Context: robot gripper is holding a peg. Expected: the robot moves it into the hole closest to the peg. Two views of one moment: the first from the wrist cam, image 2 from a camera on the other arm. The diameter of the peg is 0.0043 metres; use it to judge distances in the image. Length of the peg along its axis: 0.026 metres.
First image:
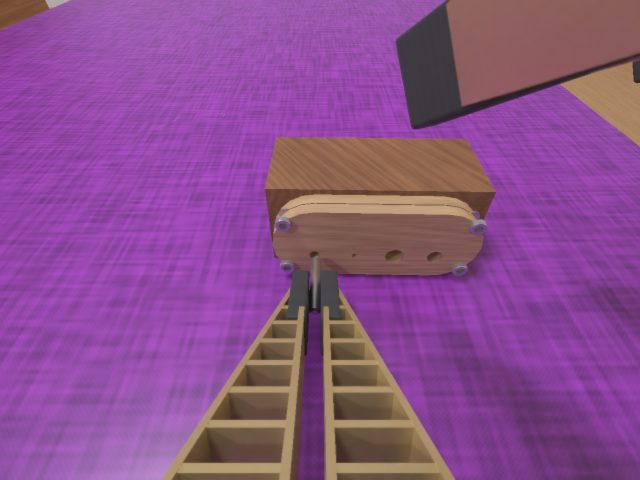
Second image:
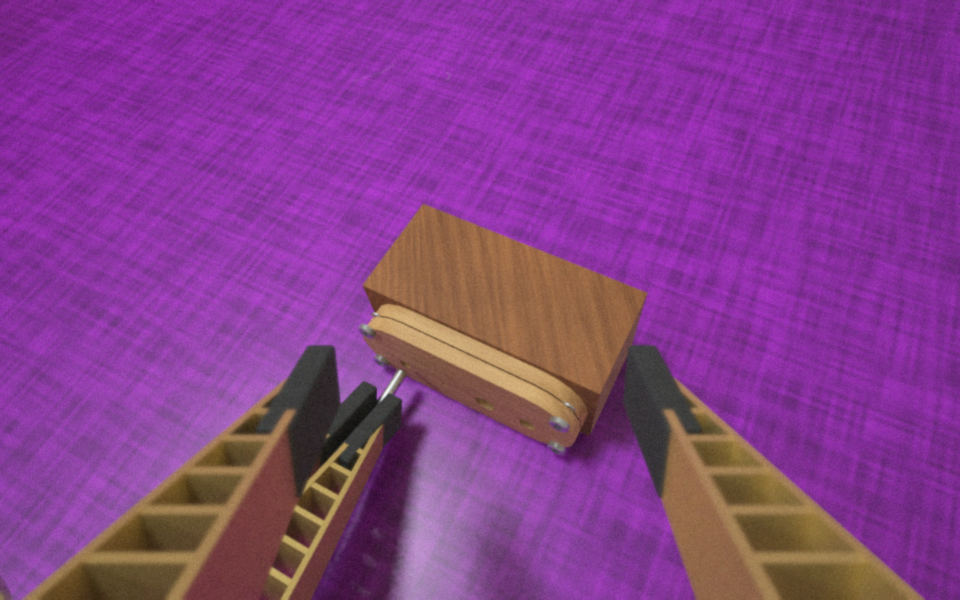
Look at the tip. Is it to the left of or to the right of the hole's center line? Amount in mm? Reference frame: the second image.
0.6 mm right
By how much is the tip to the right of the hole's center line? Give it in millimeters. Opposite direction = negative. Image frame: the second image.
+0.6
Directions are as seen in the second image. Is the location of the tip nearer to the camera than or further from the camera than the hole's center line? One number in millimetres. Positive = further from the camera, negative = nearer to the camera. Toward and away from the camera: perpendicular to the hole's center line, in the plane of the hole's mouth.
-1.1
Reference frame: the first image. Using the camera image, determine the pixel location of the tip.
[316, 258]
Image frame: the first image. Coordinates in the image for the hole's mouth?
[314, 255]
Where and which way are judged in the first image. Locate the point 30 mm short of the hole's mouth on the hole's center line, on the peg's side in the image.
[311, 316]
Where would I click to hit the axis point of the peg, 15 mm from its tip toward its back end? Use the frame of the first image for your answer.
[315, 287]
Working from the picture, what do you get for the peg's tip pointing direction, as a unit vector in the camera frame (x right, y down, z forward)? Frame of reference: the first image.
[0.02, -0.71, 0.70]
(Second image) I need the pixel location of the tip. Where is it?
[402, 371]
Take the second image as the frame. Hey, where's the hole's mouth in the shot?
[405, 364]
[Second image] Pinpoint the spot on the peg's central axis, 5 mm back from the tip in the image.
[395, 382]
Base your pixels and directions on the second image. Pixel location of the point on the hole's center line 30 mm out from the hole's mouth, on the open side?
[359, 434]
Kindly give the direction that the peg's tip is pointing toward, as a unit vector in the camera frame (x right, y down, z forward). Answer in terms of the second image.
[0.47, -0.77, 0.44]
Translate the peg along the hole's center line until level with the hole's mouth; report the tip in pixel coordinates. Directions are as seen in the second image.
[407, 364]
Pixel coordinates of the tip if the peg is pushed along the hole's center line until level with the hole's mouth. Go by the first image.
[316, 253]
